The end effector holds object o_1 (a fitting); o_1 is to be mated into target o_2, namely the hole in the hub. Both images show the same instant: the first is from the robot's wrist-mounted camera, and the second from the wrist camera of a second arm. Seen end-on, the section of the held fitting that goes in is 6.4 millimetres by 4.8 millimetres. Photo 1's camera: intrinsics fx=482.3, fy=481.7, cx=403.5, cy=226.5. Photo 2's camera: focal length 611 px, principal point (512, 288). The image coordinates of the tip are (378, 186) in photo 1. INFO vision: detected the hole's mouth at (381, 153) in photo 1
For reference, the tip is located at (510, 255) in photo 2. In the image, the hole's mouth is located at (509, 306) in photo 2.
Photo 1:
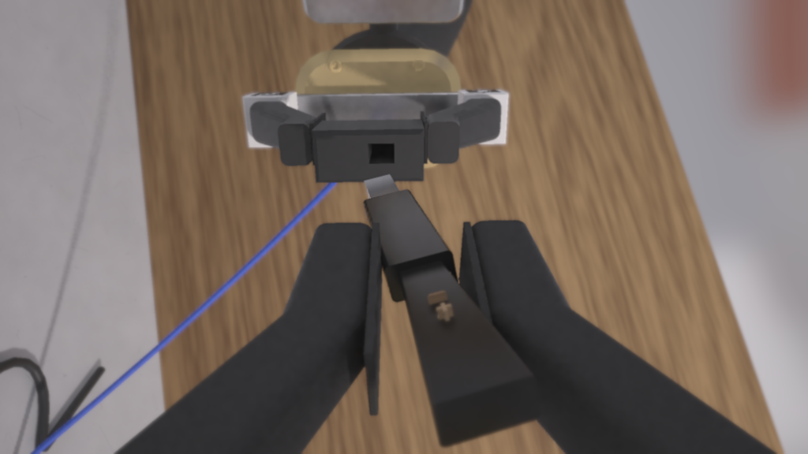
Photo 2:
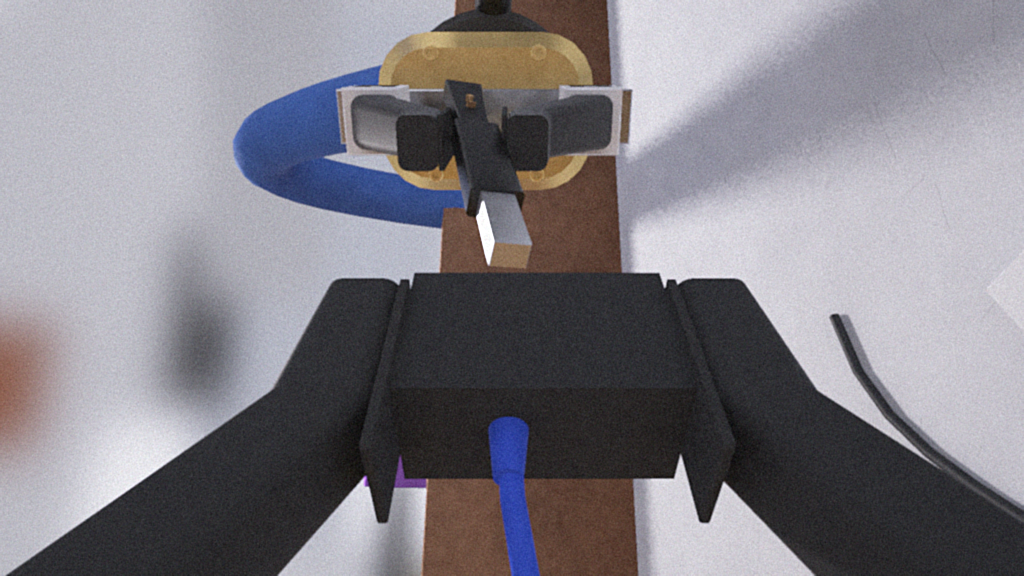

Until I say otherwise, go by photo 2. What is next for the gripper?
Tilt the fitting's rear end 9.3 degrees right, pivoting on its tip. Roll it 11.2 degrees clockwise, as seen from its rear end. Shift the fitting 4.3 mm closer to the camera. Then slide it straight in.
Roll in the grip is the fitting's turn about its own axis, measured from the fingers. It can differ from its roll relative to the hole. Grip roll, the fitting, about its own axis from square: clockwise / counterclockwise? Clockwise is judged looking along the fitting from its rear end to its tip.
counterclockwise
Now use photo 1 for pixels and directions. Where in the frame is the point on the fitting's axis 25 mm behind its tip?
(394, 219)
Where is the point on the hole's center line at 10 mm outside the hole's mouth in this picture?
(380, 161)
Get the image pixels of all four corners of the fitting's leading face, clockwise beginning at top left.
(363, 180), (389, 174), (393, 192), (368, 198)
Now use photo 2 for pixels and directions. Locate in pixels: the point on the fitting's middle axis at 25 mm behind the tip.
(489, 185)
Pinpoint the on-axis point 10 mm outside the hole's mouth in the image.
(509, 263)
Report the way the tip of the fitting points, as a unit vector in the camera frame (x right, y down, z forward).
[0.16, 0.59, -0.79]
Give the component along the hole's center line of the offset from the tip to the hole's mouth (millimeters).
18.6
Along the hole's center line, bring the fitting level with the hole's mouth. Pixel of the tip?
(510, 330)
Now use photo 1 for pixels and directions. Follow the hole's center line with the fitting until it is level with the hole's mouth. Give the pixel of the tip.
(381, 168)
